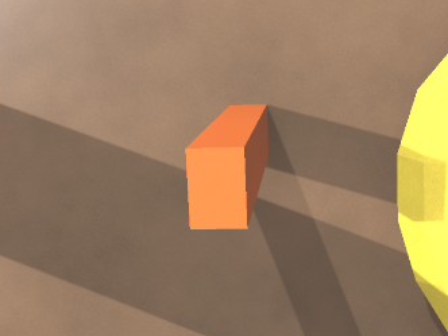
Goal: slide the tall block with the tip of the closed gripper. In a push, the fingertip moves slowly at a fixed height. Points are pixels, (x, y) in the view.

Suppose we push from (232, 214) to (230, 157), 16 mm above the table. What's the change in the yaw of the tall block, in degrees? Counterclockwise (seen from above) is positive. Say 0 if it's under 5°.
-8
